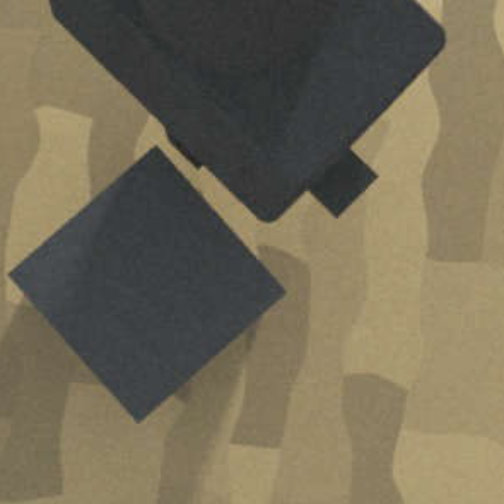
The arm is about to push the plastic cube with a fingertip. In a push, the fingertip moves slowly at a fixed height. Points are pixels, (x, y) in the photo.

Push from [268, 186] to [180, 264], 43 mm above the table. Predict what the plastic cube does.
It slides along with almost no turn.
